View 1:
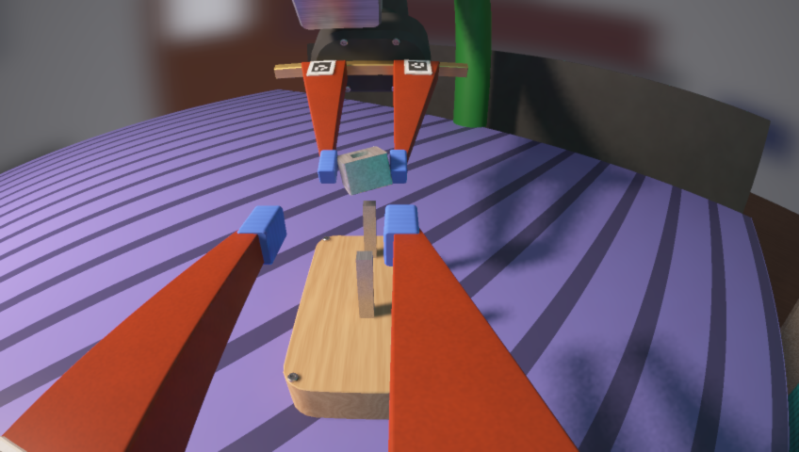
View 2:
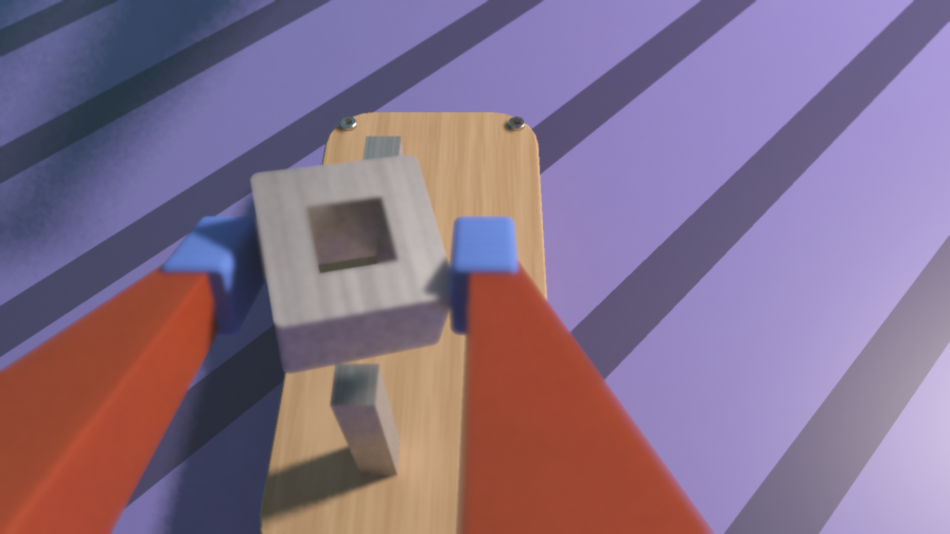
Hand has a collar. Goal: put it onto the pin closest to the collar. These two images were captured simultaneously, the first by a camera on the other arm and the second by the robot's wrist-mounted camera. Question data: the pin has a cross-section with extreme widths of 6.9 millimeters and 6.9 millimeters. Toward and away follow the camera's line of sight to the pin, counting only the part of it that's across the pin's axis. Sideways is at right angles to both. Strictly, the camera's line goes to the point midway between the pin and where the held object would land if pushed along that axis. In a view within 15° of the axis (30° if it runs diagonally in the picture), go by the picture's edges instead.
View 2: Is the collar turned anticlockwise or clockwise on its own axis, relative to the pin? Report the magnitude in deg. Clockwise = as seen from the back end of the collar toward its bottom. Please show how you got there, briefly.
Across its bottom, its midline runs from [271, 303] to [422, 277]
Matched to the pin, that would run from [271, 282] to [424, 296]
So it's rolled about 17° anticlockwise
Final answer: 17° anticlockwise

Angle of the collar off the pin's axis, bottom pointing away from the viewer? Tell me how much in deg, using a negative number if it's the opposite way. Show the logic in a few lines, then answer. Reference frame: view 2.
Bottom at [349, 289]
10 mm back along its center line: [350, 256]
If it were straight, that would be at [337, 249]
The difference has a component of 9.4 px toward the viewer
At about 6.06 px/mm, that's 9.4 / 6.06 = 1.6 mm
Its back end leans asin(1.6 / 10) = 9° that way, so its bottom points away from the viewer
Final answer: 9

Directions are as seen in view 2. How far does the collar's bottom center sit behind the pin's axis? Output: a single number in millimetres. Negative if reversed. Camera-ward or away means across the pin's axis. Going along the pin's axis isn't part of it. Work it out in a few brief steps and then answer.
View 2: bottom at [349, 289], pin at [354, 384]
View 1: bottom at [366, 184], pin at [369, 203]
Let g be the gap along the axis, d the offset away from view 2's camera, and s the offset to the right in view 2
s ≈ 3.5 mm
In view 2 it looks 12.9 mm out along the axis: 0.45 g + 0.89 d - 0.03 s = 12.9
In view 1 it looks 9.5 mm out along the axis: 0.9 g - 0.42 d - 0.14 s = 9.5
Solving: g = 14.5 mm, d = 7.3 mm
Final answer: 7.3

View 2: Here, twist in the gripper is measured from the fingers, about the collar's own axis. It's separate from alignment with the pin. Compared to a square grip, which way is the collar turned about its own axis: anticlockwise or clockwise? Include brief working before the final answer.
Across its bottom, its midline runs from [271, 303] to [422, 277]
Square in the fingers, that would run from [271, 283] to [424, 295]
So it's rolled about 16° anticlockwise
Final answer: Anticlockwise

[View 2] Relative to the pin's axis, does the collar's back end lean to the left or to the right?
Right

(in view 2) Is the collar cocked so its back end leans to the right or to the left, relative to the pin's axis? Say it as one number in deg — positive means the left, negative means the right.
-8
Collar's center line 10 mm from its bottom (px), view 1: [362, 165]
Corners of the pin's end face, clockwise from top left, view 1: [363, 200], [375, 200], [375, 206], [362, 206]
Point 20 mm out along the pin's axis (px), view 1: [368, 168]
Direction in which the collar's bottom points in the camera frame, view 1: [0.17, 0.90, 0.41]
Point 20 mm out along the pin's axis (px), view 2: [331, 319]
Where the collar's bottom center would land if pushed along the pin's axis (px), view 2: [363, 337]
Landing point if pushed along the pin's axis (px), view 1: [367, 210]
